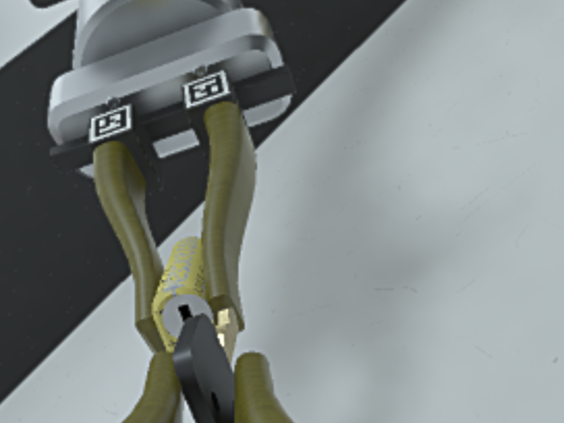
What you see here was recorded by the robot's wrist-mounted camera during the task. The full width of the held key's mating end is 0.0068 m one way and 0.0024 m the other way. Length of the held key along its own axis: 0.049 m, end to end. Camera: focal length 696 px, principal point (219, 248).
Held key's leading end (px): (230, 313)
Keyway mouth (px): (187, 317)
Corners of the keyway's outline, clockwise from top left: (177, 306), (187, 303), (197, 328), (187, 331)
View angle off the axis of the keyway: 24°
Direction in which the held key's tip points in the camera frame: [0.11, -0.30, 0.95]
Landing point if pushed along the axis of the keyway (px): (230, 305)
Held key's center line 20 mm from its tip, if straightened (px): (226, 350)
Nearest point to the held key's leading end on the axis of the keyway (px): (185, 326)
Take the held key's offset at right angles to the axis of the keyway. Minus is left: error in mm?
10.3 mm
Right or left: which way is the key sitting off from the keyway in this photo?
right
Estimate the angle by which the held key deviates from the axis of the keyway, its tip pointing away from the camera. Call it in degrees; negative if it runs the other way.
0
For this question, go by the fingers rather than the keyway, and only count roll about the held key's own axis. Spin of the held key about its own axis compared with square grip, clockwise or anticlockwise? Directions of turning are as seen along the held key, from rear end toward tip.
Anticlockwise
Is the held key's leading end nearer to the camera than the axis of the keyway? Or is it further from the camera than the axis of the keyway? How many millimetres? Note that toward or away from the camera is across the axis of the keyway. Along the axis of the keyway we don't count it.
5.2 mm nearer
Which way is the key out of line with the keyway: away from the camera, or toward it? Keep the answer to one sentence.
It is out of line toward the camera.
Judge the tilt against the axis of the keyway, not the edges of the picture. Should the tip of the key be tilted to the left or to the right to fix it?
The tip should be tilted to the left.
